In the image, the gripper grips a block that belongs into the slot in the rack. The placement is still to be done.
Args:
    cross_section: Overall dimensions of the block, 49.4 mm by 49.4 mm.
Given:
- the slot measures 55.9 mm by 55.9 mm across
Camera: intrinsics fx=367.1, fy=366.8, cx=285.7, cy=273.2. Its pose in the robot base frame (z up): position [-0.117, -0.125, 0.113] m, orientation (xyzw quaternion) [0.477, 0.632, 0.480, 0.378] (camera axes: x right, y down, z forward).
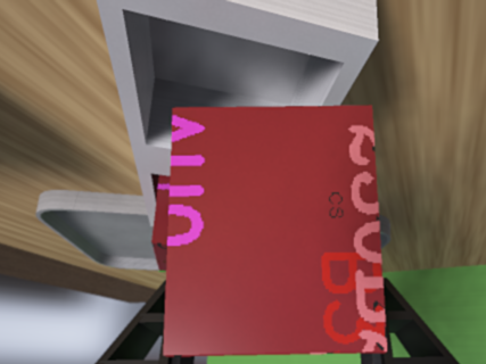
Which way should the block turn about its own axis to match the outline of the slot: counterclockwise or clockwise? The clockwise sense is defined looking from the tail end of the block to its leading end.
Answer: Clockwise
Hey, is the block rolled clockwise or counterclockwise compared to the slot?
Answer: Counterclockwise
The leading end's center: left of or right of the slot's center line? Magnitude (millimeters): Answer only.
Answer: Right, 15.3 mm
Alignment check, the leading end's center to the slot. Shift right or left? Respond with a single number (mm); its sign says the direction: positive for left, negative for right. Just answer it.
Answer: 15.3
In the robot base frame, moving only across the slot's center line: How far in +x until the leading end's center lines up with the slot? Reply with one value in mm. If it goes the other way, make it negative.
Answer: 3.2
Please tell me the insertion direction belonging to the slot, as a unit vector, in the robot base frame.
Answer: [0.00, 0.00, -1.00]
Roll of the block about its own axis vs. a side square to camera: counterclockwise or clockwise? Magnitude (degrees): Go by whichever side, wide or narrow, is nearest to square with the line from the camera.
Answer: Counterclockwise, 1.1 degrees
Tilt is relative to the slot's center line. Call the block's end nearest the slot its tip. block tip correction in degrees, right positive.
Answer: 2.6
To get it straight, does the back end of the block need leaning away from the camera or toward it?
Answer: Toward the camera
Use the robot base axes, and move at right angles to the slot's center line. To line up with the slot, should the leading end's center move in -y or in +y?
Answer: -y
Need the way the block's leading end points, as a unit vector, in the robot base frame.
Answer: [-0.08, -0.06, -1.00]
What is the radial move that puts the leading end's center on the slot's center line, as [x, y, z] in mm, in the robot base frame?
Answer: [3.2, -15.0, 0.0]
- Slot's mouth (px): (228, 110)
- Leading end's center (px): (275, 153)
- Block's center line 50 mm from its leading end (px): (277, 313)
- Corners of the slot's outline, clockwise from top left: (122, 8), (344, 62), (289, 167), (145, 144)
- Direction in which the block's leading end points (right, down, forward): [-0.02, -0.99, 0.17]
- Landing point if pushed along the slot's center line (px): (276, 112)
